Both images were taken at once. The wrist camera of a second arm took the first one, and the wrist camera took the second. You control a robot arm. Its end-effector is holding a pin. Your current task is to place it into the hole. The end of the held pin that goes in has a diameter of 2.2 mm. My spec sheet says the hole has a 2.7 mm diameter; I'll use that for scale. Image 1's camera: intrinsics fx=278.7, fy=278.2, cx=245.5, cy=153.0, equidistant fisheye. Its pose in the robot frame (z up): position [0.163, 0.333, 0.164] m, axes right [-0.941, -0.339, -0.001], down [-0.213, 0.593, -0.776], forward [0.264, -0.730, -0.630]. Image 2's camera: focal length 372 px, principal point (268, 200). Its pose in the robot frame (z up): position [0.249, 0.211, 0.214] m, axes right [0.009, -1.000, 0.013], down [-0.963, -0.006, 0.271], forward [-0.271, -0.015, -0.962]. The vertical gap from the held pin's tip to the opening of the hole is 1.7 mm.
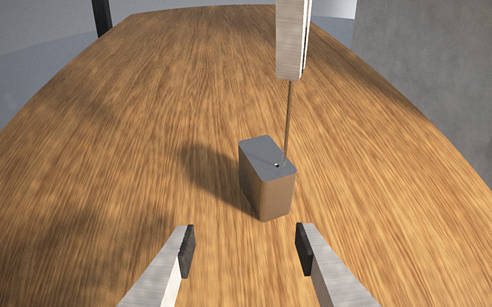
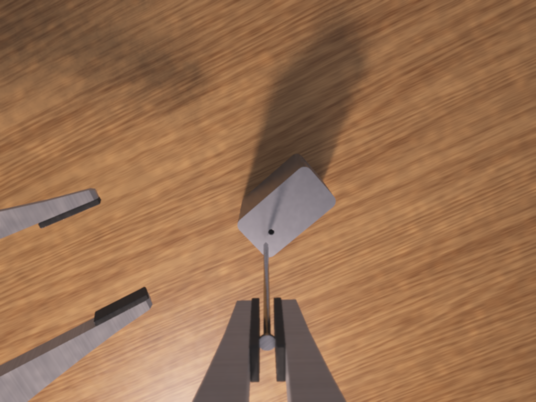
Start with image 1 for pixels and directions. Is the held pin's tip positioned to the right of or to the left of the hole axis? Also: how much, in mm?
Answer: Right, 3.9 mm
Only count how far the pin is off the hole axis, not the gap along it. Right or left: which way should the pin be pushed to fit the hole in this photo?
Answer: It should be pushed to the left.
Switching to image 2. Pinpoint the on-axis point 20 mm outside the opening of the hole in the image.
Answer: (272, 249)
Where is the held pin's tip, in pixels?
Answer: (265, 242)
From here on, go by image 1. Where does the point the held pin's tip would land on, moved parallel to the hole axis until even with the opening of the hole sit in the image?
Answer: (283, 169)
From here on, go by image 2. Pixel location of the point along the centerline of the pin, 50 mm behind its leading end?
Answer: (266, 297)
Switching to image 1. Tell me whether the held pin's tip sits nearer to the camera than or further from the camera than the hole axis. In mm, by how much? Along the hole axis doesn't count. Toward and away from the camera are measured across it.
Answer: Nearer, 3.3 mm
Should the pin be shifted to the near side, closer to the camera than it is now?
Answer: No
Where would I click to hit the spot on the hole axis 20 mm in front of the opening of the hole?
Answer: (279, 139)
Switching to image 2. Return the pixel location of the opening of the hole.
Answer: (271, 232)
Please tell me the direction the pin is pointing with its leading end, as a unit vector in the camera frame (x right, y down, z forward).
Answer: [-0.01, -0.26, 0.96]
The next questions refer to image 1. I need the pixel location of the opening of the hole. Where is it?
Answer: (277, 165)
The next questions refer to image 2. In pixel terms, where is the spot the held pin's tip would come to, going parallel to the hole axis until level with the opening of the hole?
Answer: (265, 241)
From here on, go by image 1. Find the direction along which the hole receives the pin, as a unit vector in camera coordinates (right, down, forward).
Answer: [0.00, 0.78, 0.63]
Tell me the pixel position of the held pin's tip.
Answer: (283, 167)
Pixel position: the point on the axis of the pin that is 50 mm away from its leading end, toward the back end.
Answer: (290, 92)
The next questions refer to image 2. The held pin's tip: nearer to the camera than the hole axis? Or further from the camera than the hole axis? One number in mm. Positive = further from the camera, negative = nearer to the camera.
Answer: 4.4
